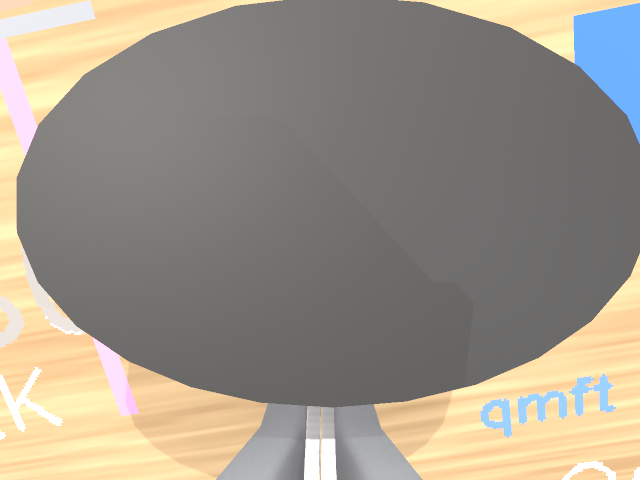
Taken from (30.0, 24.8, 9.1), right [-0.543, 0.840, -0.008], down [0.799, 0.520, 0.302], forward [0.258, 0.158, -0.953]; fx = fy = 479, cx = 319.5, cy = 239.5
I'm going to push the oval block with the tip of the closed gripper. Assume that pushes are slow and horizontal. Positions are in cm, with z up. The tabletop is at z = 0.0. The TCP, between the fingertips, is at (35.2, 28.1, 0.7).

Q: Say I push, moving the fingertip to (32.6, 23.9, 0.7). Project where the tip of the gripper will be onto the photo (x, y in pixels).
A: (203, 189)

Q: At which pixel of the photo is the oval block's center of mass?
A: (329, 190)

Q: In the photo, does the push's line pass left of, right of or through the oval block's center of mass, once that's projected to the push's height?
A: Left of it

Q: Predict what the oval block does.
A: It slides, and turns clockwise by about 30° (seen from above).

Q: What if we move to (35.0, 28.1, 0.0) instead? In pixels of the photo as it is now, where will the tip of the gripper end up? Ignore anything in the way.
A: (328, 376)
